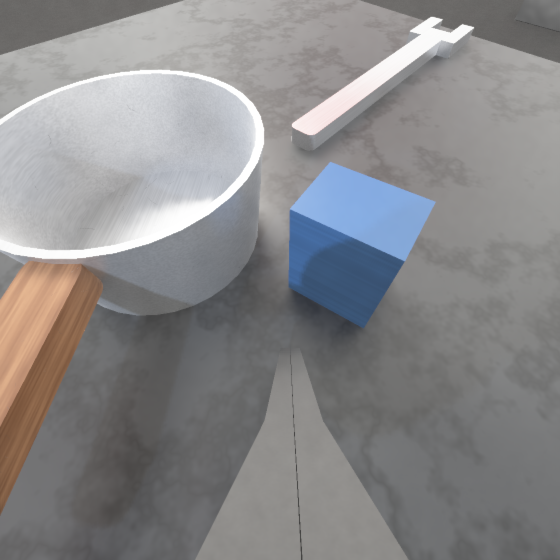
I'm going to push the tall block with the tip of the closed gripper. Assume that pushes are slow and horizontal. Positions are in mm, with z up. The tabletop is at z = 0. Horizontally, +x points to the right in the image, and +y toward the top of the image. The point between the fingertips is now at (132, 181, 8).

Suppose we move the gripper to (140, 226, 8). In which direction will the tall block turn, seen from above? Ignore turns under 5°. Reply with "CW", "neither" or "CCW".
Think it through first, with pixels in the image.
The push goes from (290, 357) to (304, 277).
In the image, it goes mostly up.
The center of mass is at (348, 252). Projected to the push's height, it's at (340, 277).
The push's line passes left of the center of mass.
Pushing up, left of the center of mass, turns it clockwise.
Answer: CW
